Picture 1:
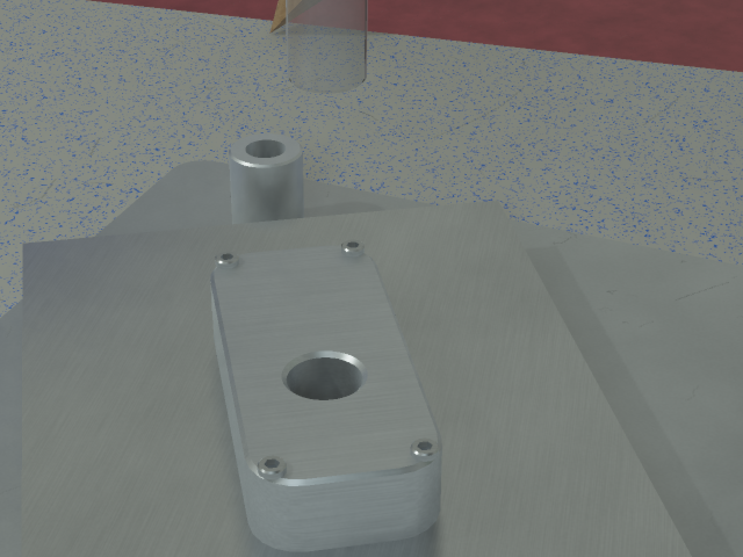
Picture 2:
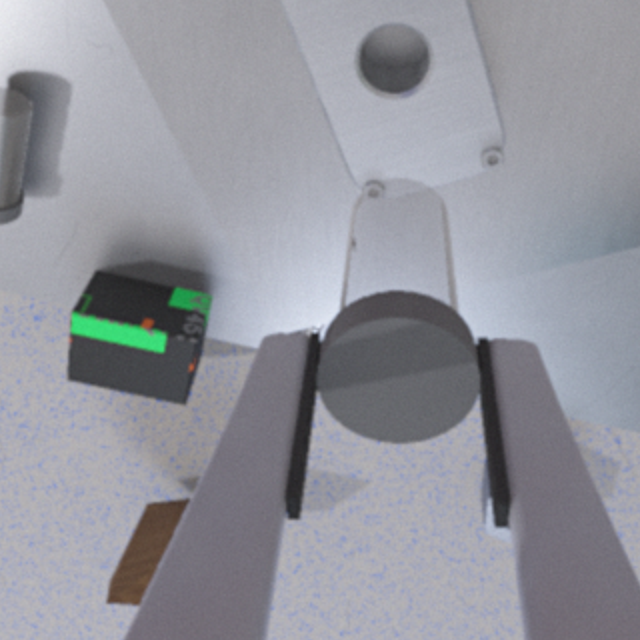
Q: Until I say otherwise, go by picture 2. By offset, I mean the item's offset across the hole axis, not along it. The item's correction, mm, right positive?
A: -1.8 mm

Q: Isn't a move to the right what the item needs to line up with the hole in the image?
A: No

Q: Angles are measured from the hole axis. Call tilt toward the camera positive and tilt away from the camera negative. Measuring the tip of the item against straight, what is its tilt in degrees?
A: -3°

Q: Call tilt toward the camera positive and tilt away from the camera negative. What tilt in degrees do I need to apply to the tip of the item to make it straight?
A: +3°

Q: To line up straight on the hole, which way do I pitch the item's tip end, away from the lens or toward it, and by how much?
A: Toward the lens, 3°
